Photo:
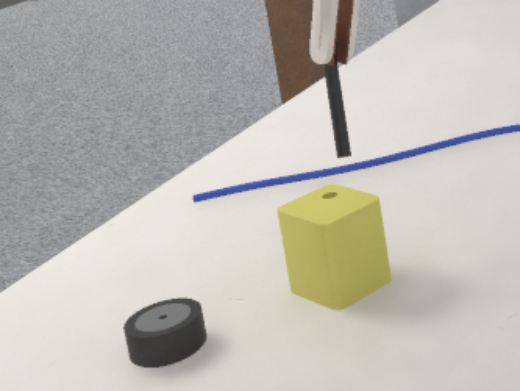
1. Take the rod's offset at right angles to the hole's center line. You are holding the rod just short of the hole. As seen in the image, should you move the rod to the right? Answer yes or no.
No
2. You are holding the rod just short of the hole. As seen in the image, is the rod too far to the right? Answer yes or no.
Yes
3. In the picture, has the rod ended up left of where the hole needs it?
No
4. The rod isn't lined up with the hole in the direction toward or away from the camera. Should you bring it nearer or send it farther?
Nearer
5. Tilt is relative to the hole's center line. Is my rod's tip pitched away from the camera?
No.
